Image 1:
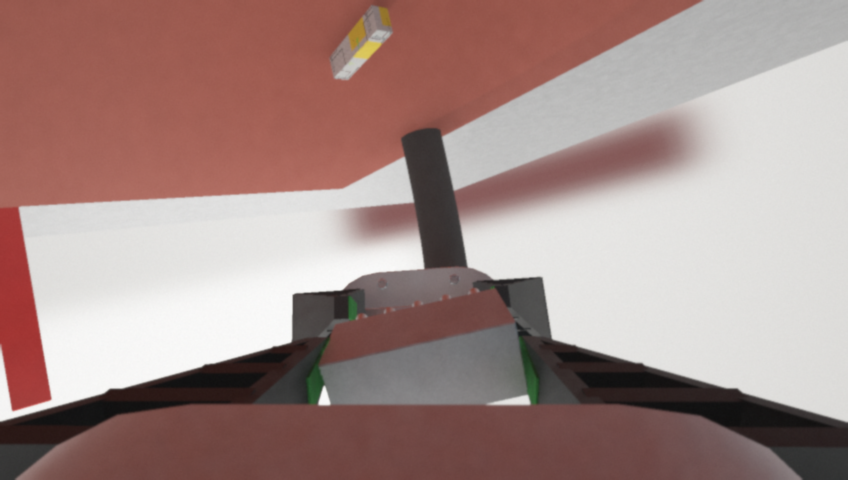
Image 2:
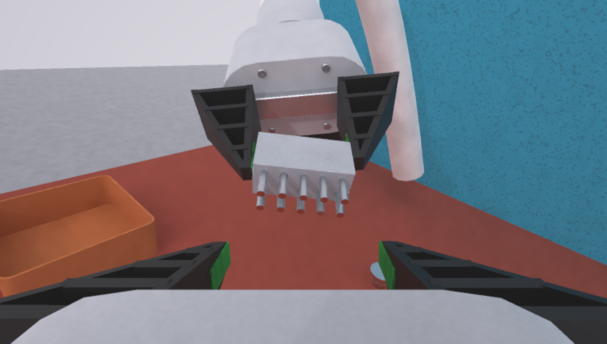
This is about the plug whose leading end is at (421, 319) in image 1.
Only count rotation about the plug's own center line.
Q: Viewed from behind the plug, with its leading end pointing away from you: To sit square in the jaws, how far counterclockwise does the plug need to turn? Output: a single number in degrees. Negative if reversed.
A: -12

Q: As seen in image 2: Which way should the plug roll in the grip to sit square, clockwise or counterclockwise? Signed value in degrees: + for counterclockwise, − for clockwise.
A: 12
